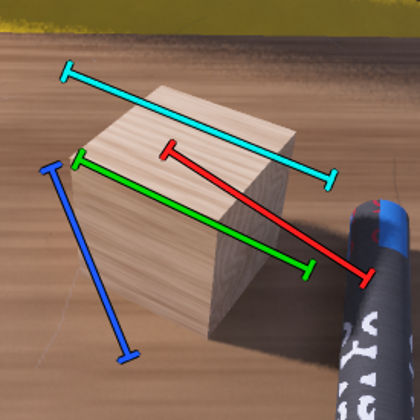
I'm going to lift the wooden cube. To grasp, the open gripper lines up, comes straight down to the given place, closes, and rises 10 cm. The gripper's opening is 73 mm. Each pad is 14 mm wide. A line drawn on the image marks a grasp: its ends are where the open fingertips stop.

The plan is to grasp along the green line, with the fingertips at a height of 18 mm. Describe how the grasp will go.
It's held firmly, and lifts cleanly.
